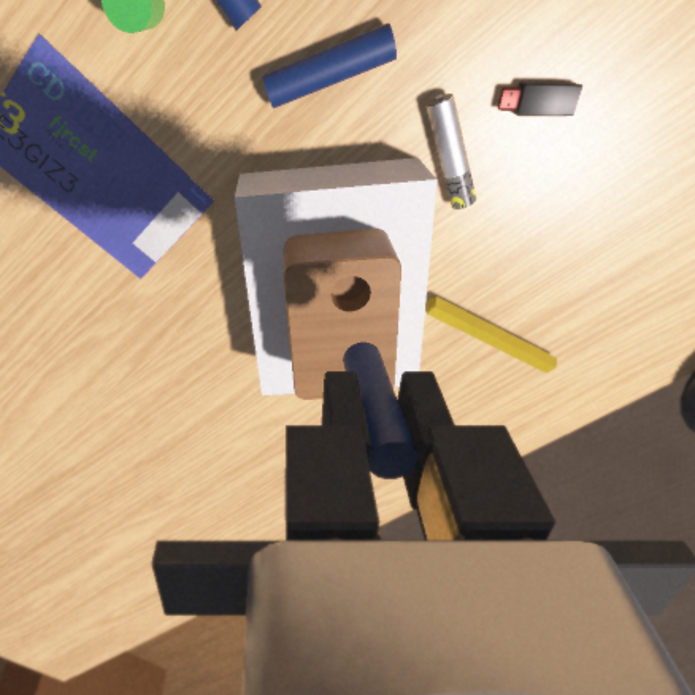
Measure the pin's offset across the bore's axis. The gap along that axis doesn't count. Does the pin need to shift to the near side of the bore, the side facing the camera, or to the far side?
near
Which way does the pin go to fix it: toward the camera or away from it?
Toward the camera, 4.8 mm.
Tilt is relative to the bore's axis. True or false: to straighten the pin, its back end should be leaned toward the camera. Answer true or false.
false
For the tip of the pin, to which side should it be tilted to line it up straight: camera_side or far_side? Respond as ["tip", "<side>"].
["tip", "camera_side"]
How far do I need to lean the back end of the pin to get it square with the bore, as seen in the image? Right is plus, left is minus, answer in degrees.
-2°
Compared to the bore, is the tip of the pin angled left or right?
Left.
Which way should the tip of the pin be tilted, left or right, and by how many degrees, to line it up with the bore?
Right, 2 degrees
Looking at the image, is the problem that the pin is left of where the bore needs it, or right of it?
It's left of it.
